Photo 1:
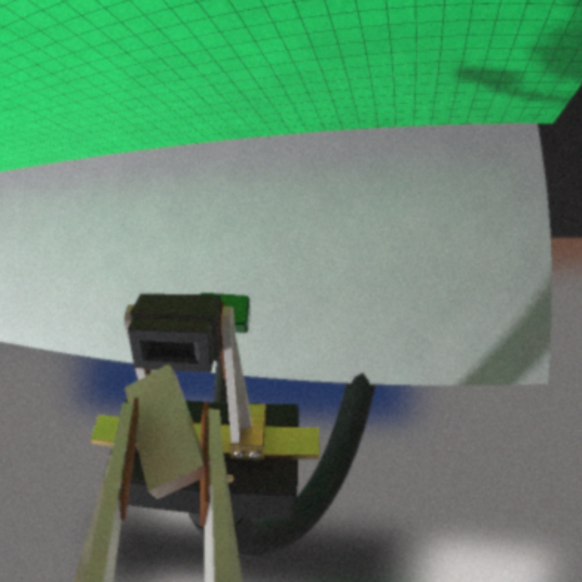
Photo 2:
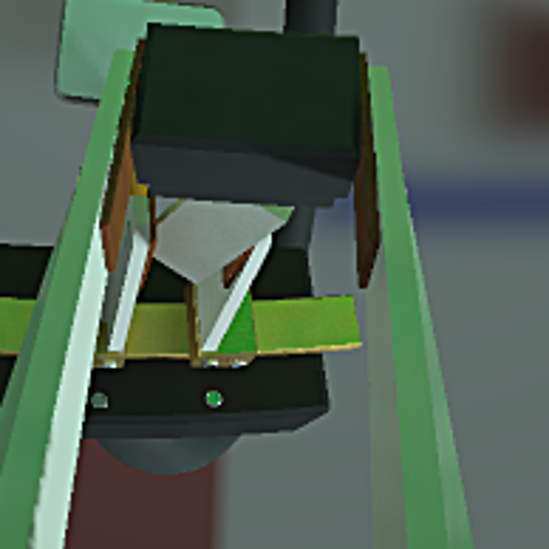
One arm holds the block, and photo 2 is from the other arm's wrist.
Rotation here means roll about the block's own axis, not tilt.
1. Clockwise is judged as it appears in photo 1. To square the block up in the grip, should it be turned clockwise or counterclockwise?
clockwise
